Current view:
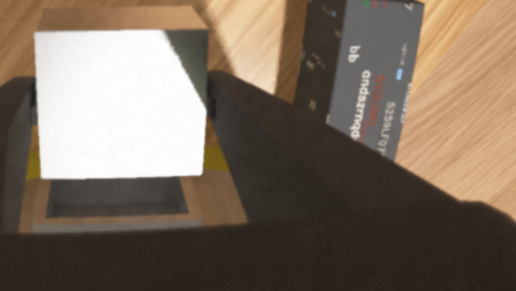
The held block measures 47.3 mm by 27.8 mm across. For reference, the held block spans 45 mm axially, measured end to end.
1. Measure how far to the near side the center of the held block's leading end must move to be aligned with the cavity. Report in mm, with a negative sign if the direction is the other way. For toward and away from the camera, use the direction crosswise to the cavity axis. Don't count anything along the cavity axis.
-14.7
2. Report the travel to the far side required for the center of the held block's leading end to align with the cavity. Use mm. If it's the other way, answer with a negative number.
+14.7
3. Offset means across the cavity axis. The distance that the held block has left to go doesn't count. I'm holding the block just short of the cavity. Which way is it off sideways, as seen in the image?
Right.
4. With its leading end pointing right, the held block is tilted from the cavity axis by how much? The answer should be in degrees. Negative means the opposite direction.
-1
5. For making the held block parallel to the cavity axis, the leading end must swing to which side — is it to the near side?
yes
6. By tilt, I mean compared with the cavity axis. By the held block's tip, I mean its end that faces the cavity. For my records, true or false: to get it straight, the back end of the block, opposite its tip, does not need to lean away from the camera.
False
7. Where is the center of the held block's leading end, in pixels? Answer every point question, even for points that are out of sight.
(119, 156)
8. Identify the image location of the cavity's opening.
(116, 195)
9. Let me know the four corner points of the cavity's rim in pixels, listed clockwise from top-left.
(51, 178), (178, 175), (189, 213), (45, 218)
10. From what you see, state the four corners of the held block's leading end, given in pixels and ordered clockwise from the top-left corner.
(47, 138), (186, 135), (201, 174), (41, 178)
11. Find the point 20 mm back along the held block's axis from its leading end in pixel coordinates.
(119, 97)
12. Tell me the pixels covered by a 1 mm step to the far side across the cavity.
1.4
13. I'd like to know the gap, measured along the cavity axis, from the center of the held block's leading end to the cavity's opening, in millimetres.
22.7
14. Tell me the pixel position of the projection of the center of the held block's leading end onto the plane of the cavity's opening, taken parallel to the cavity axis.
(120, 217)
